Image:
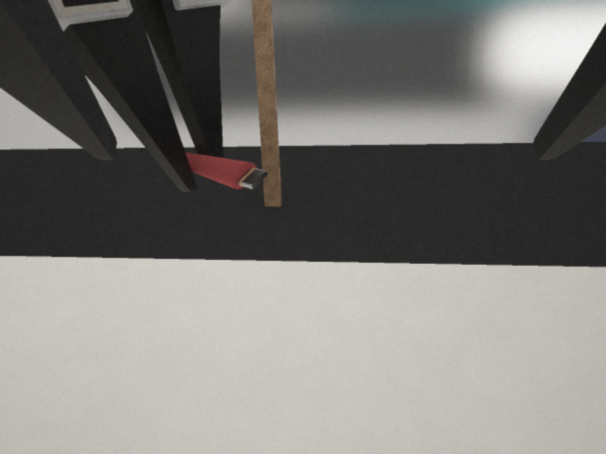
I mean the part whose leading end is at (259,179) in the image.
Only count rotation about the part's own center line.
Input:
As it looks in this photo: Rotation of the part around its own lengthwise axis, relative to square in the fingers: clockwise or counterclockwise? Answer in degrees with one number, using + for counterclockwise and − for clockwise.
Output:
21
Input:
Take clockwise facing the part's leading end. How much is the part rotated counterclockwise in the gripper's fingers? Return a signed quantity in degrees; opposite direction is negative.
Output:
21
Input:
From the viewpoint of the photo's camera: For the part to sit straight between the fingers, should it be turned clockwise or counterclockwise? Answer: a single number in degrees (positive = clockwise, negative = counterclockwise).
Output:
21
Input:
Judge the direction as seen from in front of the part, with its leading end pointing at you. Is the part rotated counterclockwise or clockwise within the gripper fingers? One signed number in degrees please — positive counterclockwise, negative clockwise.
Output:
21
